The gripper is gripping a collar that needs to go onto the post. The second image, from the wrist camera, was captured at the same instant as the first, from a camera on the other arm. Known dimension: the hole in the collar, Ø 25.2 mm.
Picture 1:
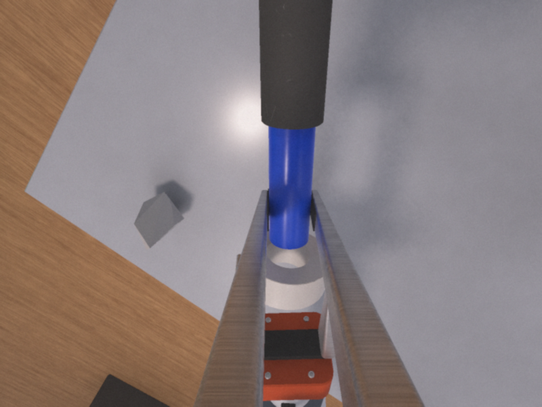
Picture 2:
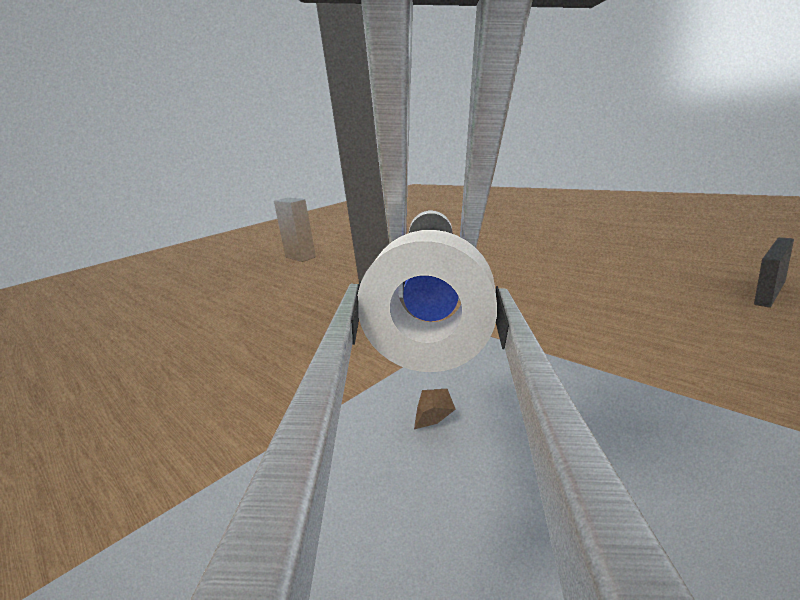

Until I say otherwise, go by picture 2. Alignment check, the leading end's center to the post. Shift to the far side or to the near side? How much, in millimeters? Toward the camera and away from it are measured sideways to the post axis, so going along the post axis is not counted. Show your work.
Picture 2: leading end at (430, 292), post at (430, 295)
Picture 1: leading end at (288, 252), post at (288, 237)
Let g be the gap along the axis, d the offset away from picture 2's camera, and s the offset to the right in picture 2
s ≈ -0.1 mm
In picture 2 it looks -1.3 mm out along the axis: 0.32 g + 0.95 d = -1.3
In picture 1 it looks 8.7 mm out along the axis: 0.82 g - 0.58 d - 0.01 s = 8.7
Solving: g = 7.8 mm, d = -4.0 mm
Answer: 4.0 mm to the far side
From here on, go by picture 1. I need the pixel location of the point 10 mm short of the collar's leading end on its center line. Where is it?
(286, 266)
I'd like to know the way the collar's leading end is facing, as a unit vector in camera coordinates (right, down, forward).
[0.10, -0.87, -0.49]
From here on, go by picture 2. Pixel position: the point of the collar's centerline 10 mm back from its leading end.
(427, 301)
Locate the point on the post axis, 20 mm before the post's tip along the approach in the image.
(430, 313)
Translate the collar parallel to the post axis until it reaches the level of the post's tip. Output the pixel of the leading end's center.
(430, 286)
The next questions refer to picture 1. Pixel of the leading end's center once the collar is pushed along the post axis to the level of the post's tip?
(288, 241)
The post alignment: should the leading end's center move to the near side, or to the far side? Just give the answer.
far side
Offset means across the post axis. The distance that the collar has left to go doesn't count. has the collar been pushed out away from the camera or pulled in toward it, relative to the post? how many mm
pulled in toward the camera, 4.0 mm
